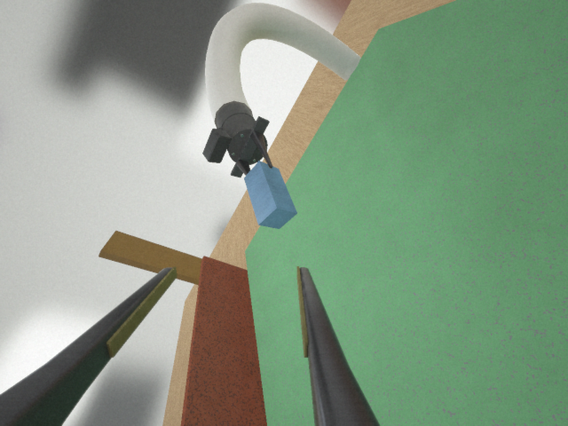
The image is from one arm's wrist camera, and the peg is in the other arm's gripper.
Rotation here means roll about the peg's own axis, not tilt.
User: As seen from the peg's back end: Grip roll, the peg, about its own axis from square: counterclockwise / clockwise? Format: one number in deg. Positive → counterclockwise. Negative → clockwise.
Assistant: 7
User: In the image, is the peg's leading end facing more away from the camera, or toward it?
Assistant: Toward
